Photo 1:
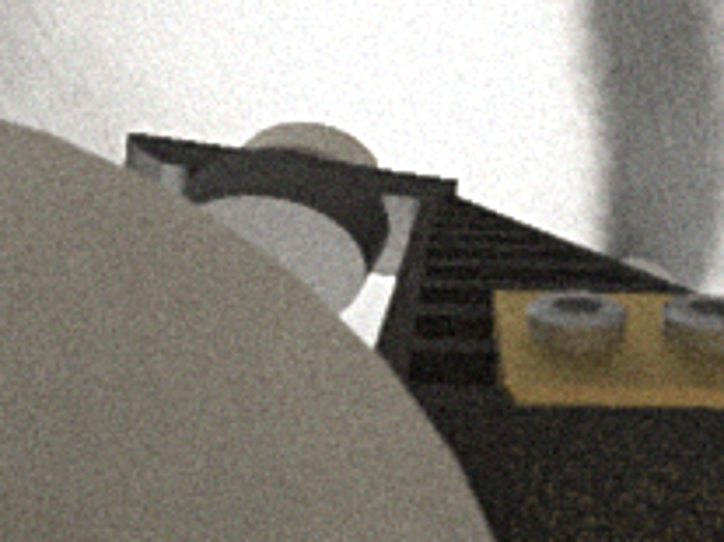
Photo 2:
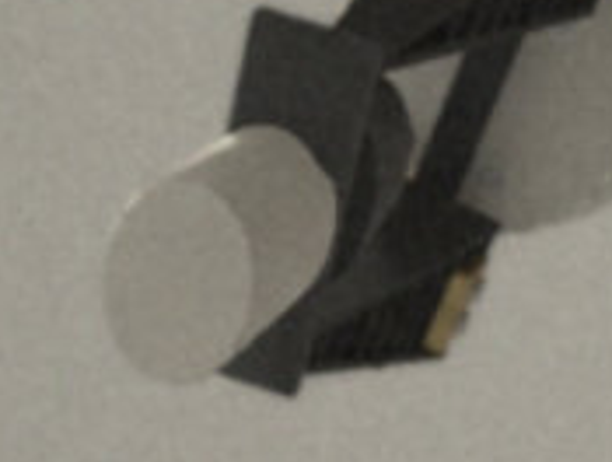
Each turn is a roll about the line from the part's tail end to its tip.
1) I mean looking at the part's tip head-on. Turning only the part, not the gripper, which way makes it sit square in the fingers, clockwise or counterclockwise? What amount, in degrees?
clockwise, 7 deg
